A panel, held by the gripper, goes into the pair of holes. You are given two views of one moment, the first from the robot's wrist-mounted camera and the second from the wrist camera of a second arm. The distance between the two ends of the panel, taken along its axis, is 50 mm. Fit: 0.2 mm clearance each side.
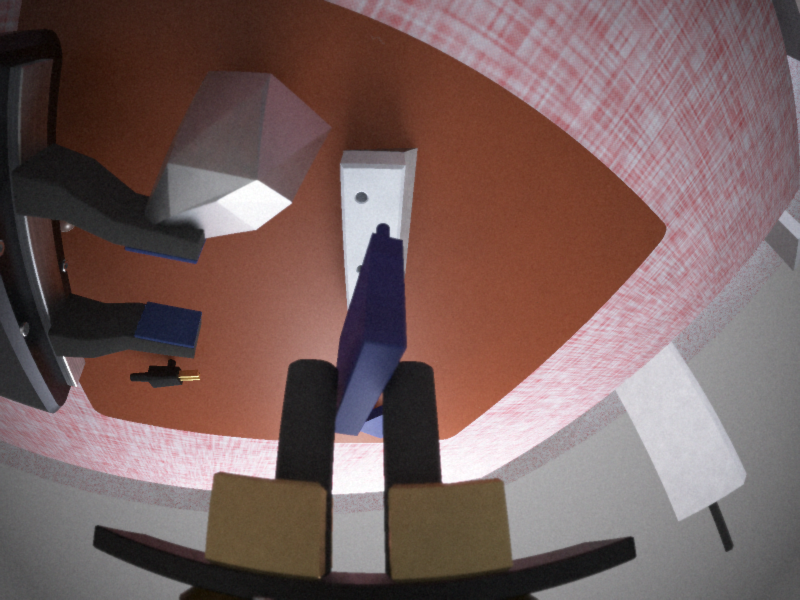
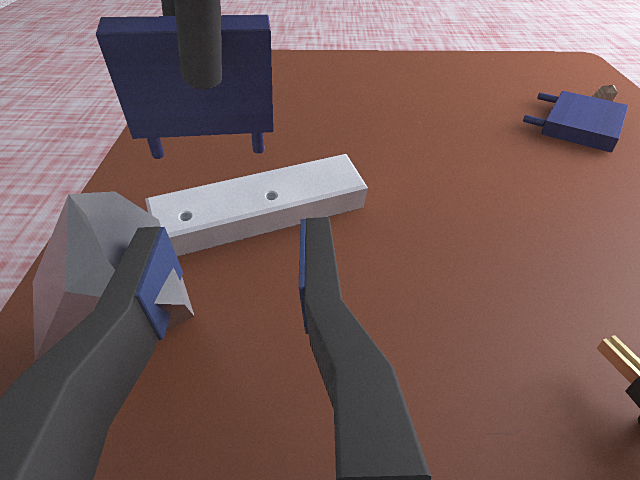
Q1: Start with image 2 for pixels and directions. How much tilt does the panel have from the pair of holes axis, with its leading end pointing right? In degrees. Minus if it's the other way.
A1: 1

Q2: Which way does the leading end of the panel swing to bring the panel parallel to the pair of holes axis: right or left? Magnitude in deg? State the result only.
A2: left, 1°

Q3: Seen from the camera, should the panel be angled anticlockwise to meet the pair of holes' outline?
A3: Yes

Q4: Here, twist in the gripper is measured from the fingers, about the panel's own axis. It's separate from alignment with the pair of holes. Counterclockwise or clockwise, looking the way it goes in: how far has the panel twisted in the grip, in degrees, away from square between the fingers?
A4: clockwise, 14 degrees

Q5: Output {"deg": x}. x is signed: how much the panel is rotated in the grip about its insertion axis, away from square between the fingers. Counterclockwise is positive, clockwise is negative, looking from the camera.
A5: {"deg": -14}

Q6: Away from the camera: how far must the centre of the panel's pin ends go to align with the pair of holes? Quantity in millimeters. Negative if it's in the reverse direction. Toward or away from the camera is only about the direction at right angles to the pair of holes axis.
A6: -3.1

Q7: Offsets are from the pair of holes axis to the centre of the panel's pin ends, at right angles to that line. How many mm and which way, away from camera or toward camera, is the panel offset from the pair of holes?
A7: 3.1 mm away from the camera.

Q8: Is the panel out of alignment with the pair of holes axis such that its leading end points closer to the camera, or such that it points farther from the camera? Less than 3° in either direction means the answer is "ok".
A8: ok

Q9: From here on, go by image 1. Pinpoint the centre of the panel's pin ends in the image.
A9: (368, 270)

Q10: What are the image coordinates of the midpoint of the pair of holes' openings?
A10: (361, 236)

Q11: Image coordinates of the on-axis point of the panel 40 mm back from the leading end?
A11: (361, 367)

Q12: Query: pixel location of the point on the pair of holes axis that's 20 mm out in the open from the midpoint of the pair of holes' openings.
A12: (358, 267)

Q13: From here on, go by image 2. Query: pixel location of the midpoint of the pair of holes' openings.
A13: (229, 205)

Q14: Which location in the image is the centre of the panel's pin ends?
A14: (209, 153)

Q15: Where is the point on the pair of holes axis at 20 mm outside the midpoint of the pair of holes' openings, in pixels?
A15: (225, 170)

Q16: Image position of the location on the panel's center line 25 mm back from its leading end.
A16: (199, 97)

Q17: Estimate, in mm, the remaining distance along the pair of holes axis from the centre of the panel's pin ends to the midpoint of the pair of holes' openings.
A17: 26.5 mm

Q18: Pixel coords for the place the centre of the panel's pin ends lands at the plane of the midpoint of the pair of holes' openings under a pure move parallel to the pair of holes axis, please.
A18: (216, 201)

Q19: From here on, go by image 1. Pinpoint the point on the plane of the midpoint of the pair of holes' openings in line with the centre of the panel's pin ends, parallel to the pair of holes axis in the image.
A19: (371, 227)

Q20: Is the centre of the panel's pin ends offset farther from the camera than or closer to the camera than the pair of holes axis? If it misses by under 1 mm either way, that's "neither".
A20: closer

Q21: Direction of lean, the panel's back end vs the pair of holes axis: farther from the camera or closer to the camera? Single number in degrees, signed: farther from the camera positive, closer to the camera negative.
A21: -1
